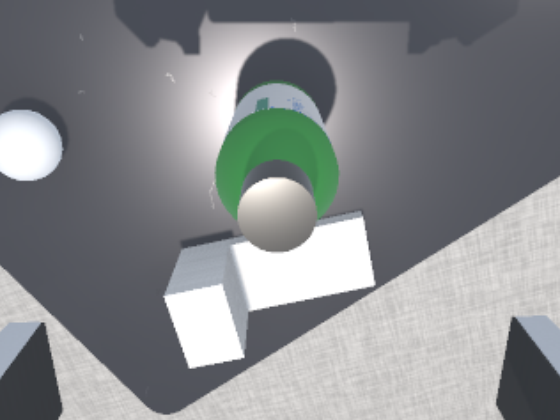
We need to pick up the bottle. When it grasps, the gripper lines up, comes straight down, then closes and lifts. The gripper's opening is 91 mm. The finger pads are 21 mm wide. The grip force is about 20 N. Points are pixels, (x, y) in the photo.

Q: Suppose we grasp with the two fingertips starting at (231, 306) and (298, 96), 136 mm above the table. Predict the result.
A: It's held firmly, and lifts cleanly.
